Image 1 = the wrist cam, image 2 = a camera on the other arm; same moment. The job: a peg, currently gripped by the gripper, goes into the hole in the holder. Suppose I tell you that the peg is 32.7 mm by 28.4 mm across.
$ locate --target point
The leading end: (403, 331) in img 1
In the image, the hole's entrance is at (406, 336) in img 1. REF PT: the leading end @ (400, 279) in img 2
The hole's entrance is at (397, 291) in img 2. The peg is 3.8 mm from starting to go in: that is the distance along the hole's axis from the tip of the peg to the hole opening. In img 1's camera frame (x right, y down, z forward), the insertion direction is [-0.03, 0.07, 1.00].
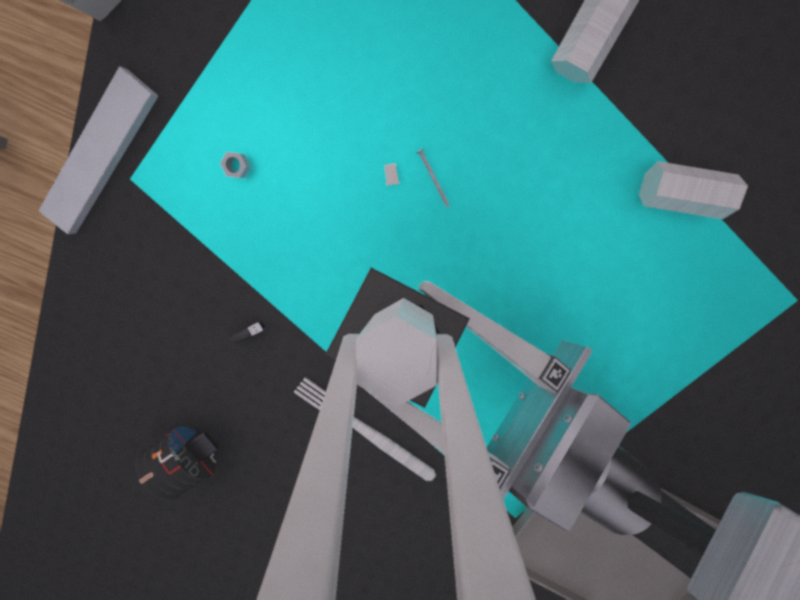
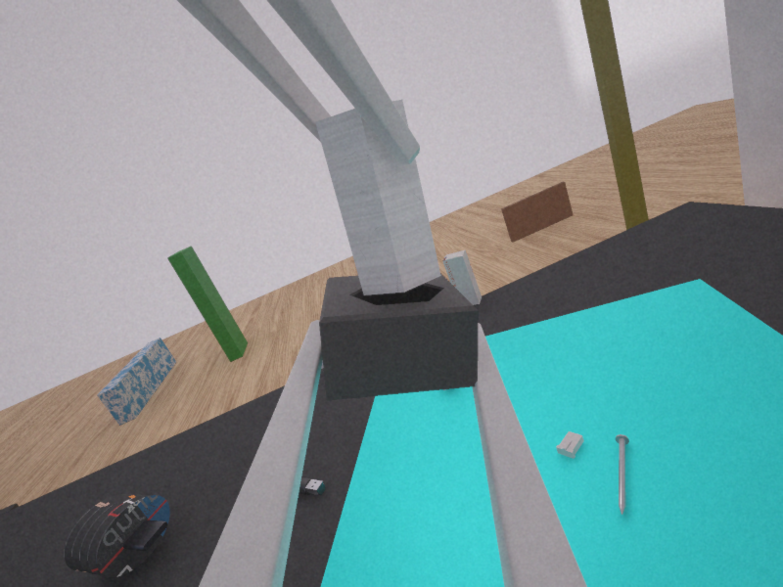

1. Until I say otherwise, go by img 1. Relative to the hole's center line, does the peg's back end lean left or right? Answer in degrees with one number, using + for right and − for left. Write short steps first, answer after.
Leading end at (403, 331)
50 mm back along its center line: (397, 355)
If it were straight, that would be at (408, 332)
The difference has a component of 11.2 px left
At about 2.67 px/mm, that's 11.2 / 2.67 = 4.2 mm
Its back end leans asin(4.2 / 50) = 5° that way, so its leading end points right
Final answer: -5
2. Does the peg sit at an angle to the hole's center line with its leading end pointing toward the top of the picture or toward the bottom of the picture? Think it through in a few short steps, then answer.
Leading end at (403, 331)
50 mm back along its center line: (397, 355)
If it were straight, that would be at (408, 332)
The difference has a component of 24.0 px toward the bottom of the picture
At about 2.69 px/mm, that's 24.0 / 2.69 = 8.9 mm
Its back end leans asin(8.9 / 50) = 10° that way, so its leading end points toward the top of the picture
Final answer: up
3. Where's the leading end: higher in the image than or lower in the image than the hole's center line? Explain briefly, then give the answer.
Leading end at (403, 331), hole at (406, 336)
Gap along the axis ≈ 3.8 mm
Pushed straight in, it lands at (403, 331)
Its miss has a component of 5.2 px toward the top of the picture
Scale that way ≈ 2.01 px/mm
Offset = 5.2 / 2.01 = 2.6 mm
Final answer: higher
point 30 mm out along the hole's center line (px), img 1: (409, 337)
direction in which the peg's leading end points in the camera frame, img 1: [0.05, -0.11, 0.99]
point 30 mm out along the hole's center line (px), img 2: (393, 209)
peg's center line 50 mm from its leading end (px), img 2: (366, 142)
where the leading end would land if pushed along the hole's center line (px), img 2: (400, 289)
